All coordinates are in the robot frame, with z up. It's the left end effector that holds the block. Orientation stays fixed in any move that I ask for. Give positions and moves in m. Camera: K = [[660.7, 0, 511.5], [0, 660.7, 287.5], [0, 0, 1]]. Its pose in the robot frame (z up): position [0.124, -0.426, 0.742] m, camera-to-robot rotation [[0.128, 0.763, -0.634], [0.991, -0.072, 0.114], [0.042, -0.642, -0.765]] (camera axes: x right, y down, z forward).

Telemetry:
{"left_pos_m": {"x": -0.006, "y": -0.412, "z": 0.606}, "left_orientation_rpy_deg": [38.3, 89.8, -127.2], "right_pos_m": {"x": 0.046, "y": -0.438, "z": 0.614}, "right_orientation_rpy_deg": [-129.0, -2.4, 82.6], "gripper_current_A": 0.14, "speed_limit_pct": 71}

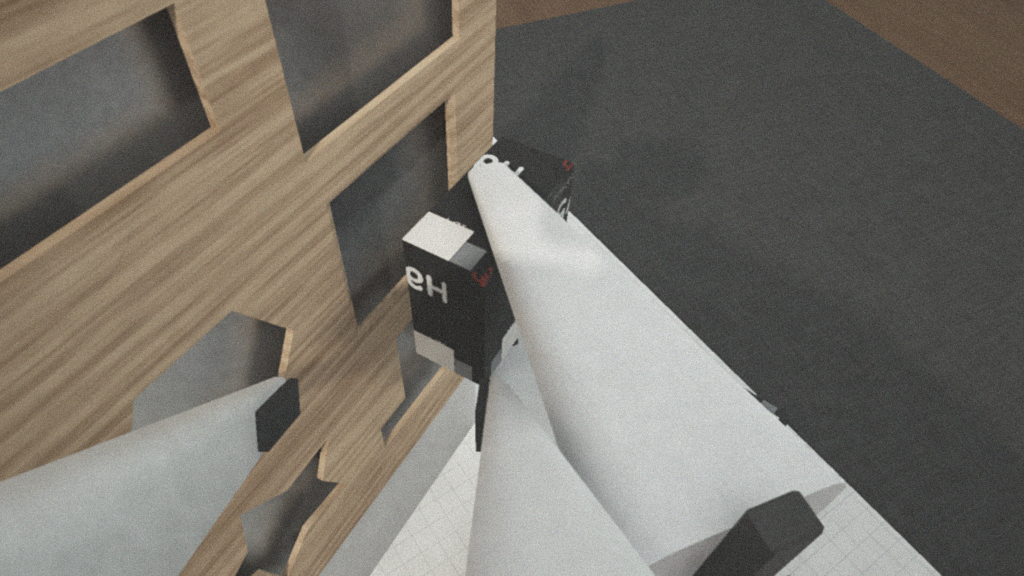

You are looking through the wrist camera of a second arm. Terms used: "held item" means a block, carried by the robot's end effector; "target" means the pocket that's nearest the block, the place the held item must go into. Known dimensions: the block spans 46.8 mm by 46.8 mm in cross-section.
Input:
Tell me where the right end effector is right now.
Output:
{"x": 0.046, "y": -0.438, "z": 0.614}
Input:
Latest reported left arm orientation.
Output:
[38.3, 89.8, -127.2]
